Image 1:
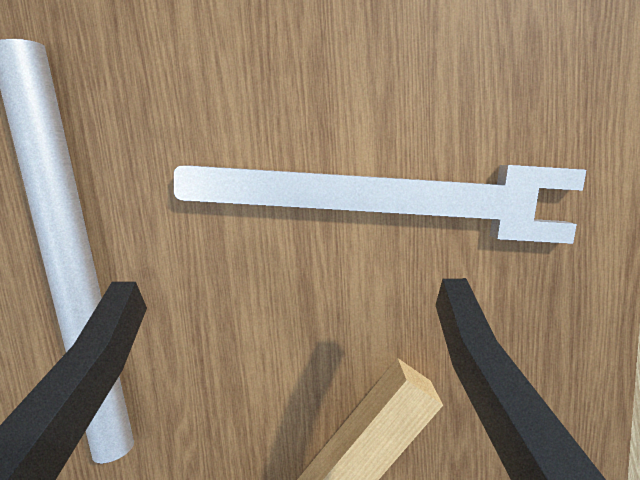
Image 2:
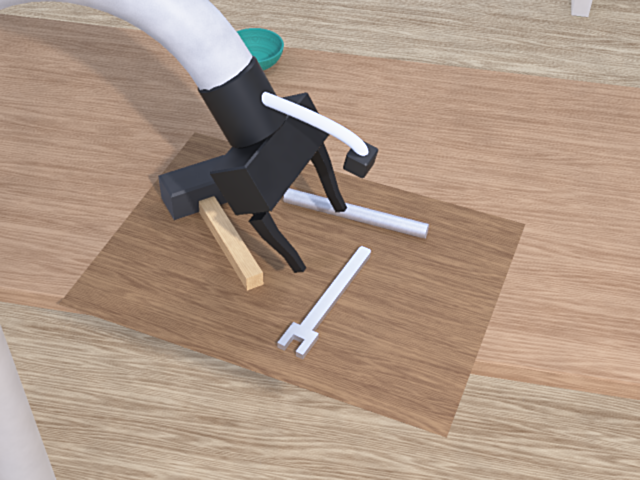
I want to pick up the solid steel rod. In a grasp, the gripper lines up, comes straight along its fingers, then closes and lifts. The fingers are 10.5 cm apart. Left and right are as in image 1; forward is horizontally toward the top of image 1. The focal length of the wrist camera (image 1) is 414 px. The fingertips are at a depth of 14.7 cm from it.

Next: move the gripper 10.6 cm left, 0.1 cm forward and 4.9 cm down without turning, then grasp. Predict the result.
It's held firmly, and lifts cleanly.
